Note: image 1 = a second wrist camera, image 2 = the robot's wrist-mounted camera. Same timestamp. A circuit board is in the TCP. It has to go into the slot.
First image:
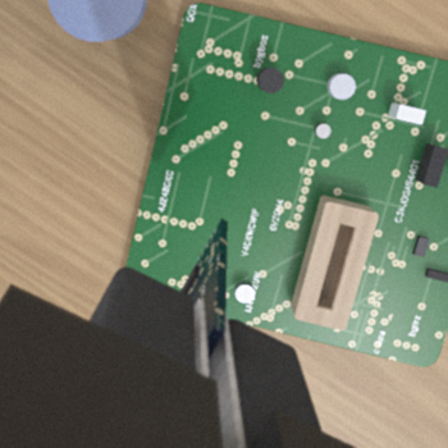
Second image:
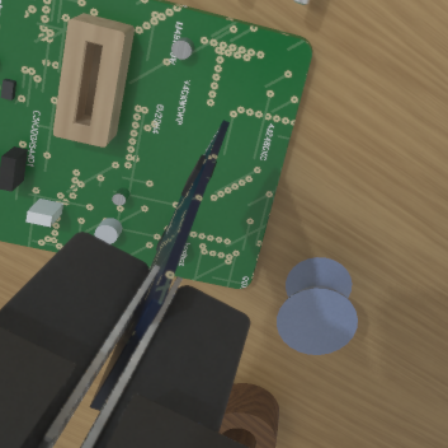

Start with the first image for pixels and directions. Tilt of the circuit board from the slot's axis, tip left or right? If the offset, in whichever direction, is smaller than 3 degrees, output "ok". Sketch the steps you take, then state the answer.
Tip at (202, 258)
20 mm back along its center line: (197, 290)
If it were straight, that would be at (201, 293)
The difference has a component of 2.5 px left
At about 5.15 px/mm, that's 2.5 / 5.15 = 0.5 mm
Its tail end leans asin(0.5 / 20) = 1° that way, so its tip points right
=> ok
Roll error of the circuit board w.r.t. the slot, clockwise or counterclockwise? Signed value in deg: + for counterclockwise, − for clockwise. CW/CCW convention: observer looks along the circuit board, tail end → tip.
-15
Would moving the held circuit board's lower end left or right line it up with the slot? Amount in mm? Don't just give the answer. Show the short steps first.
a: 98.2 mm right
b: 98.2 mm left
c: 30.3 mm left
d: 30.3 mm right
Tip at (202, 258), slot at (335, 267)
Gap along the axis ≈ 20.6 mm
Pushed straight in, it lands at (203, 231)
Its miss has a component of 115.3 px left
Scale that way ≈ 3.81 px/mm
Offset = 115.3 / 3.81 = 30.3 mm
=> d
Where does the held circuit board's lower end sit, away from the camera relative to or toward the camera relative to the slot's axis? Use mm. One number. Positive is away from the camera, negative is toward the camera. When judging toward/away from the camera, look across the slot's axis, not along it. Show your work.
The first image: tip at (202, 258), slot at (335, 267)
The second image: tip at (206, 156), slot at (88, 85)
Let g be the gap along the axis, d the offset away from the first image's camera, and s the offset to the right in the first image
s ≈ -30.2 mm
In the first image it looks -15.9 mm out along the axis: 0.4 g + 0.89 d + 0.22 s = -15.9
In the second image it looks -8.1 mm out along the axis: 0.51 g - 0.3 d + 0.81 s = -8.1
Solving: g = 20.5 mm, d = -19.6 mm
=> -19.6
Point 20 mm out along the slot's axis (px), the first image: (355, 298)
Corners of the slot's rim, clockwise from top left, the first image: (340, 224), (355, 227), (331, 309), (317, 305)
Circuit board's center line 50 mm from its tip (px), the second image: (139, 322)
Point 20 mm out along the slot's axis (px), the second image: (49, 115)
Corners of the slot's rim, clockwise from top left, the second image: (86, 42), (102, 46), (89, 126), (74, 123)
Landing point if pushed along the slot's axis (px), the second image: (224, 121)
